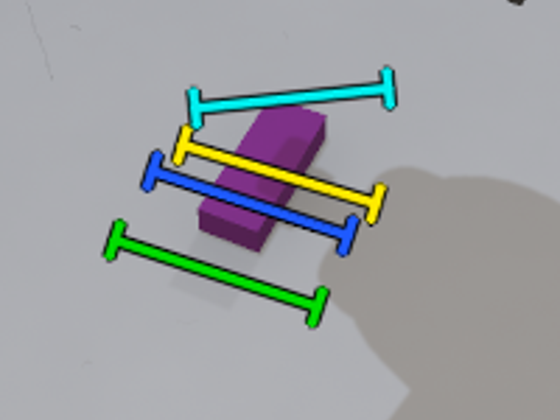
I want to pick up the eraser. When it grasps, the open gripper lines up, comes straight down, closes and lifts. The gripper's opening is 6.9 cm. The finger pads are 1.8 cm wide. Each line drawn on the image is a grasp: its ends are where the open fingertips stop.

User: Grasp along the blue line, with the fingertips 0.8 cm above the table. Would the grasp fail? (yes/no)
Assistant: no
